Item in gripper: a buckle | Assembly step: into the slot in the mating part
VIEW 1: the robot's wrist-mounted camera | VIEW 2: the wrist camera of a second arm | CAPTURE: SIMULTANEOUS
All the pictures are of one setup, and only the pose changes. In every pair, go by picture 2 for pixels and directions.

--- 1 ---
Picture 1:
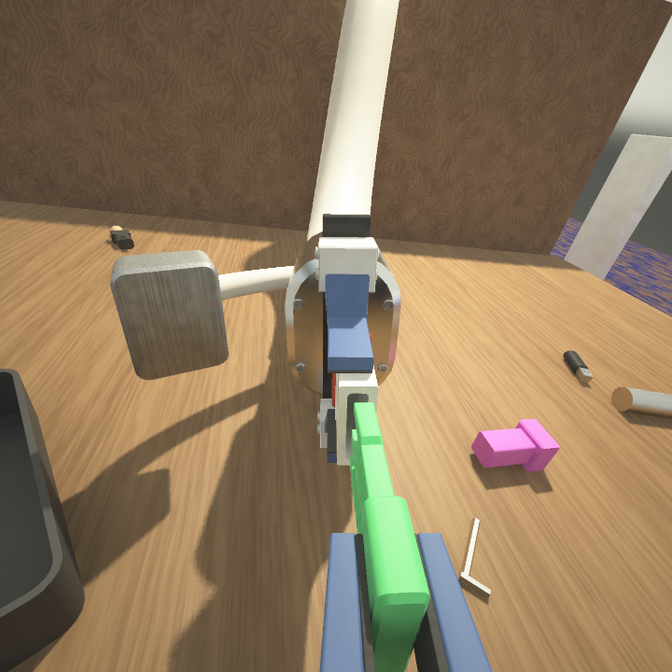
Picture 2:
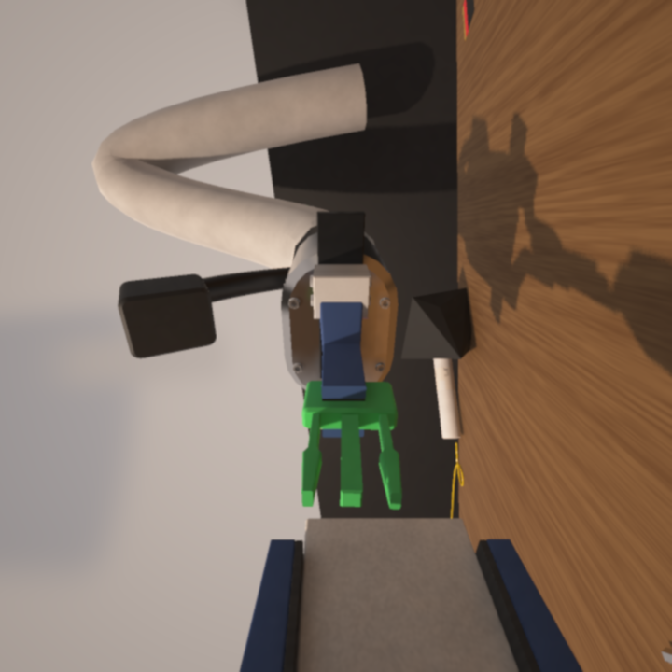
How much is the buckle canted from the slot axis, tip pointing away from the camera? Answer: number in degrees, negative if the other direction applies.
-2
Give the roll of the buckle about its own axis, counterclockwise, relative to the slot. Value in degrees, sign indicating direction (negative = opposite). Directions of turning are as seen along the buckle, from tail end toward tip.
-1
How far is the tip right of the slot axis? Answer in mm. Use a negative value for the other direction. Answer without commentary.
-6
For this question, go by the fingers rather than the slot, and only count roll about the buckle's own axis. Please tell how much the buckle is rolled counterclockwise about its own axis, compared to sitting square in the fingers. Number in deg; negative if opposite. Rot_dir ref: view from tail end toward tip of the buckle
0

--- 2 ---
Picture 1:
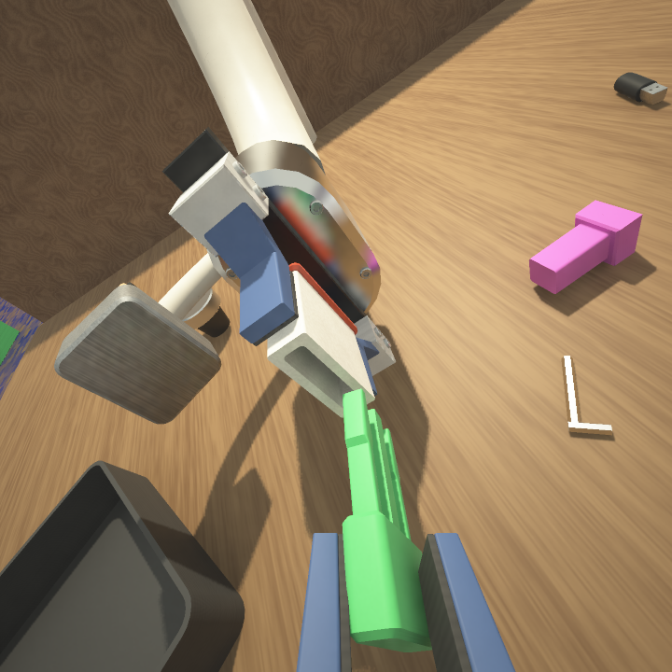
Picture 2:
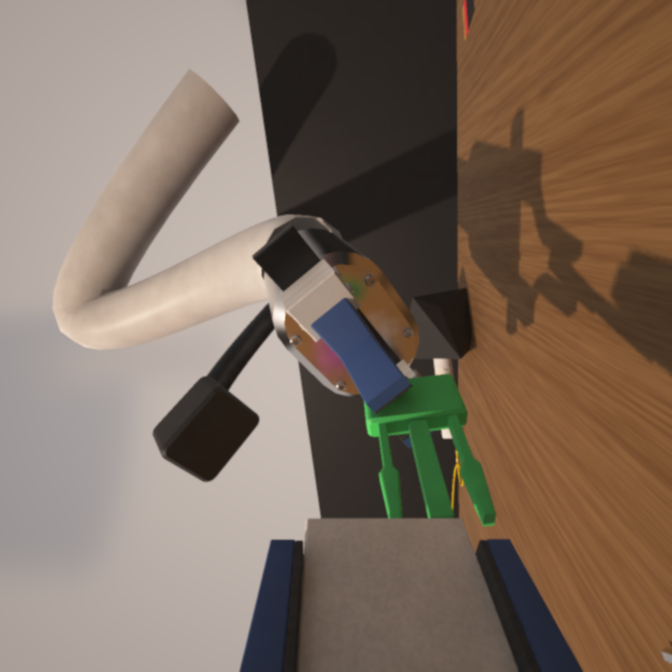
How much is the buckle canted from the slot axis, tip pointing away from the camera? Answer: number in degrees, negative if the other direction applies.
+7
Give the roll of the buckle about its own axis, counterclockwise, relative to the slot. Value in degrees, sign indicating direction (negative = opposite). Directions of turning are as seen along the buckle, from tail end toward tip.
-10
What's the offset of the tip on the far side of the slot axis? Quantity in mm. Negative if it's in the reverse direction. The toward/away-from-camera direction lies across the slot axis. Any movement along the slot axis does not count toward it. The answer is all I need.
+7
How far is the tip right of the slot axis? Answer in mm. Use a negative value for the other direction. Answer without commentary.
+13
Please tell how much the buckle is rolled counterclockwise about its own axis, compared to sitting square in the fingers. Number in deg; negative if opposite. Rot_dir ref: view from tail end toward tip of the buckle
+26

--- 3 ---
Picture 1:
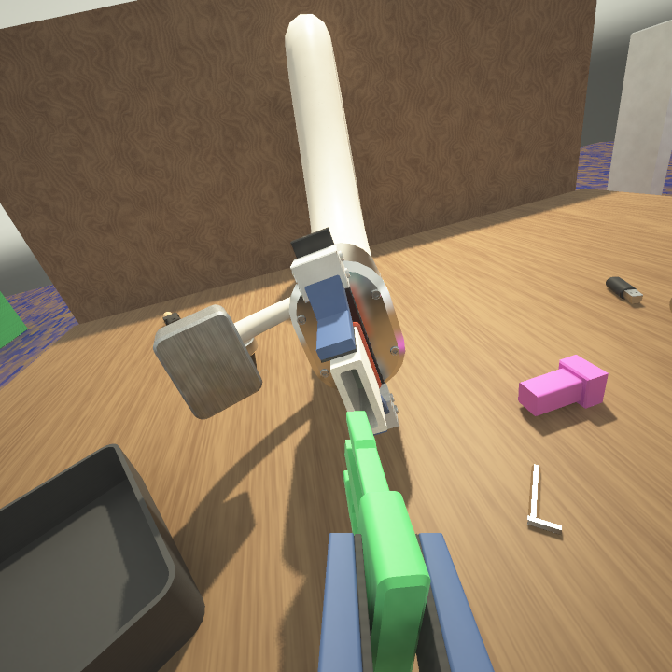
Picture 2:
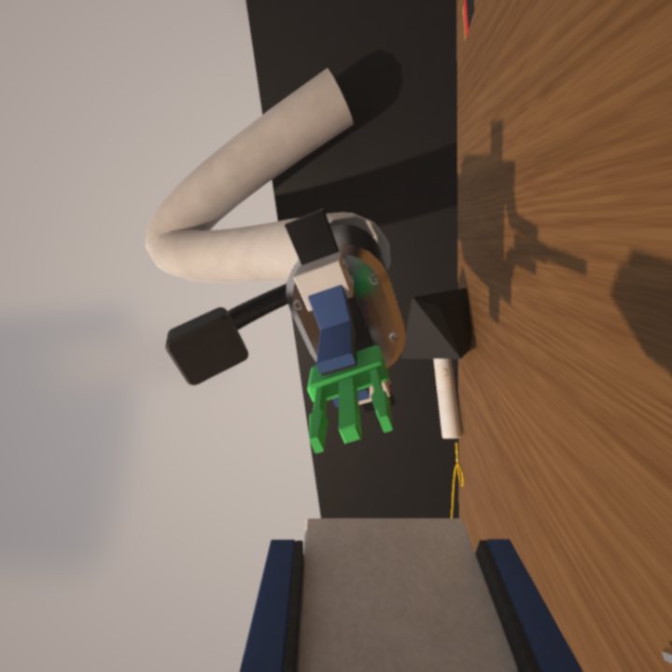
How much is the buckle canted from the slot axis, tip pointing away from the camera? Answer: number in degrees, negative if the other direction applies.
-6
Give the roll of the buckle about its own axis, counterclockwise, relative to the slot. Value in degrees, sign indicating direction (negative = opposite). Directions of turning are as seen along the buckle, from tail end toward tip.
-22
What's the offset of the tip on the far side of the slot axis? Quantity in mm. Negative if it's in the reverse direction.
-3
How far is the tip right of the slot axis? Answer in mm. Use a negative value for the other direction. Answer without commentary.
-5
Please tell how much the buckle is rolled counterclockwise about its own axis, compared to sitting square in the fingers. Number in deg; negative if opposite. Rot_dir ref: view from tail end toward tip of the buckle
0

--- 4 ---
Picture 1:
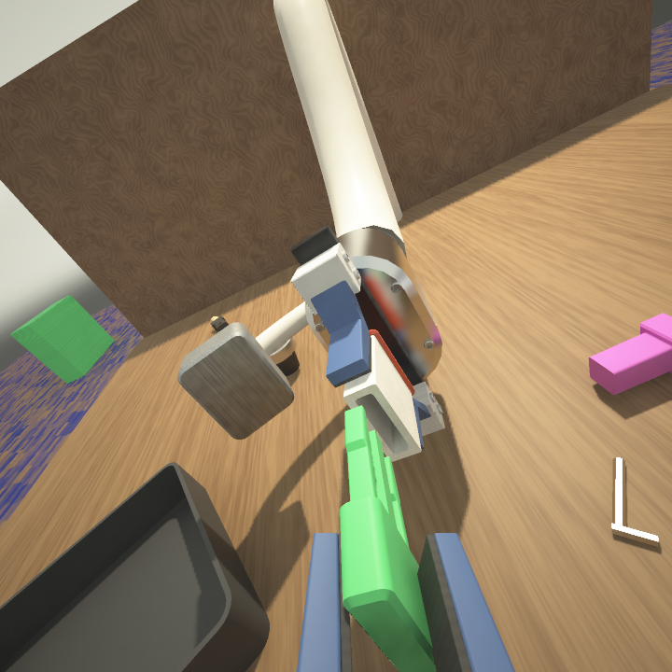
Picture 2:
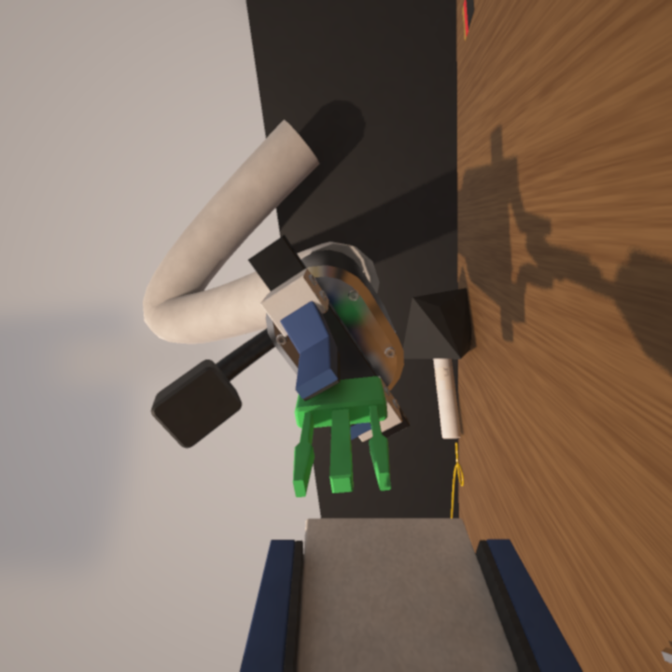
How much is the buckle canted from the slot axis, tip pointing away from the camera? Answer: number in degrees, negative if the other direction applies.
-6
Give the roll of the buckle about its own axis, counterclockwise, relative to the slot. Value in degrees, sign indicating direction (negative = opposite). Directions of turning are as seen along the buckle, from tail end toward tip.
-8
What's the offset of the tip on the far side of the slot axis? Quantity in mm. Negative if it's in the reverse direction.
-2
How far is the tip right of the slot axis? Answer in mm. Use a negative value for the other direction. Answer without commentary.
-8
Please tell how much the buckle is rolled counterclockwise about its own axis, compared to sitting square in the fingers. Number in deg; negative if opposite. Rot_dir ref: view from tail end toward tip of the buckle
+26

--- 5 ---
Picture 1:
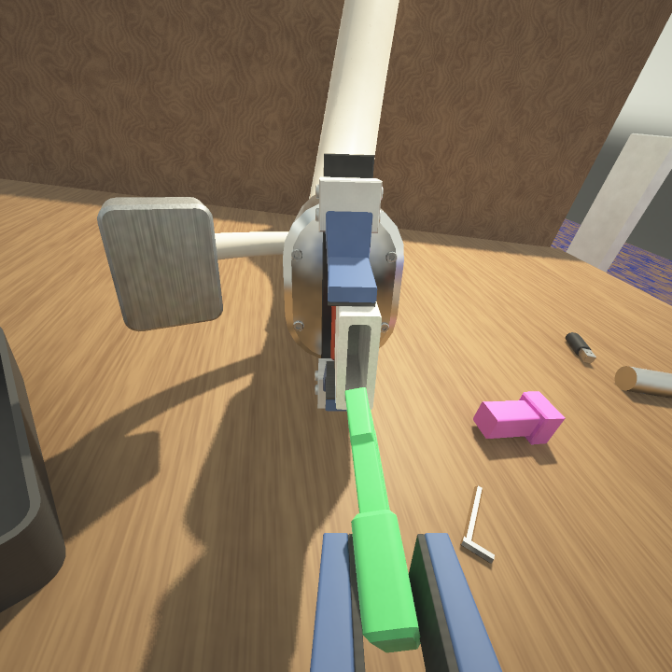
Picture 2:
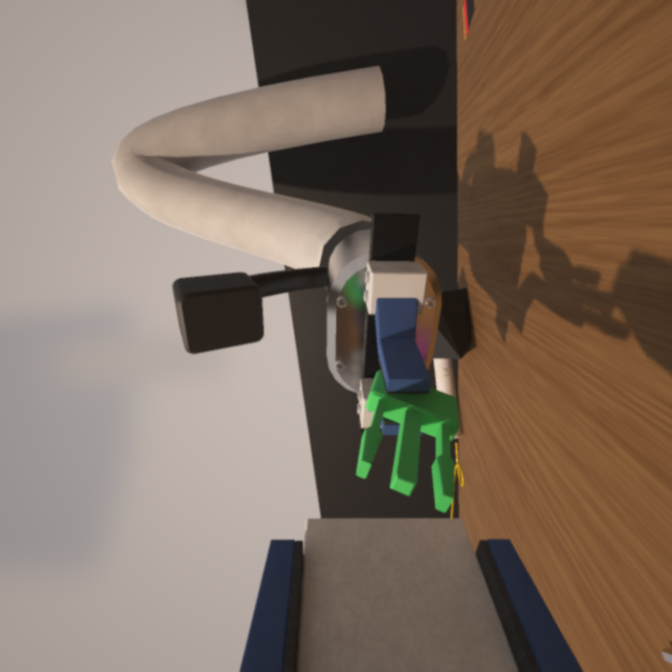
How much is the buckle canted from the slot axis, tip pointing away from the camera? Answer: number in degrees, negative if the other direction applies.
-8
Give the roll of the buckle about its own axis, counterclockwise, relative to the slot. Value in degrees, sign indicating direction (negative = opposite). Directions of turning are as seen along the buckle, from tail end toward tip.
+14
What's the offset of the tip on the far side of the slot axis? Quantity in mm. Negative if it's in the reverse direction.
+2
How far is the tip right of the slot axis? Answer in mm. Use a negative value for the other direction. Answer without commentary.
+7
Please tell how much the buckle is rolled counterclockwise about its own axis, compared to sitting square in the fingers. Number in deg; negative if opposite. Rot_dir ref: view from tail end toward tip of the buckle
+13

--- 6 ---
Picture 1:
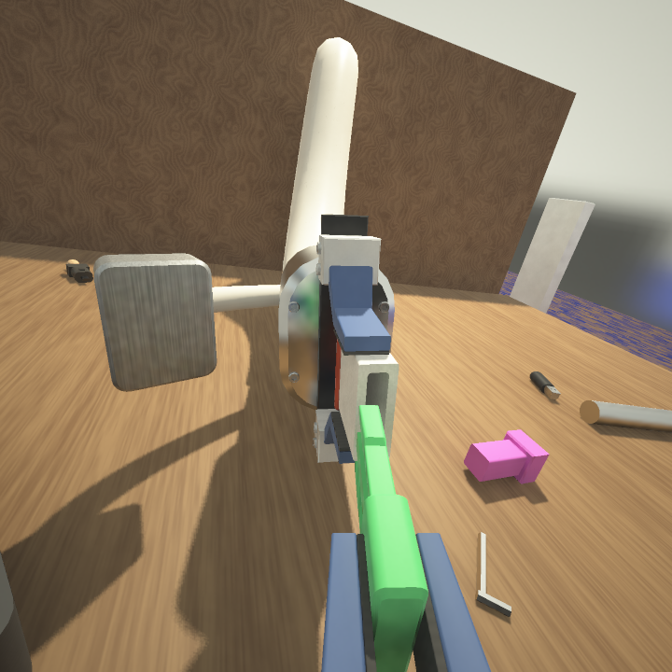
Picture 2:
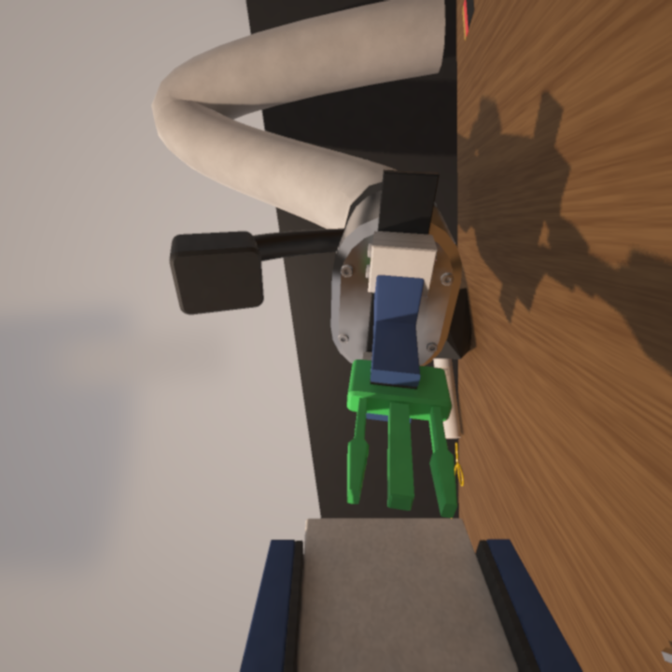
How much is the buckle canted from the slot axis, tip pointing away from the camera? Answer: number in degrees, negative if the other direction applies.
+5
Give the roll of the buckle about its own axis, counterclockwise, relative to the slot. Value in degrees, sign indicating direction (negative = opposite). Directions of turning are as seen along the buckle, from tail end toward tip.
+1
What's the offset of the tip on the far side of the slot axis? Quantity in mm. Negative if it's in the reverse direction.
-3
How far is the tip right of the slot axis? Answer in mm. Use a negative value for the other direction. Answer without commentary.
+5
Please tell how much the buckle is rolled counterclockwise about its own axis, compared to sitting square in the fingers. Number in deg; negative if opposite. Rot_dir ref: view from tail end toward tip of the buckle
0
